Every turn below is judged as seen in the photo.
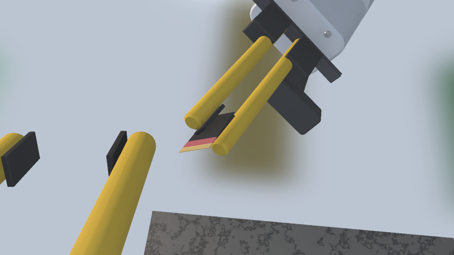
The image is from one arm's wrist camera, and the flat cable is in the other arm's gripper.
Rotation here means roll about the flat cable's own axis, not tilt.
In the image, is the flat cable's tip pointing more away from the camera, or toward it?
toward
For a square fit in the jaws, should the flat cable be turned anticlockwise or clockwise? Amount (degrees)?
anticlockwise, 27.1 degrees
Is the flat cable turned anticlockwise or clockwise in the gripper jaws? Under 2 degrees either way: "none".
clockwise
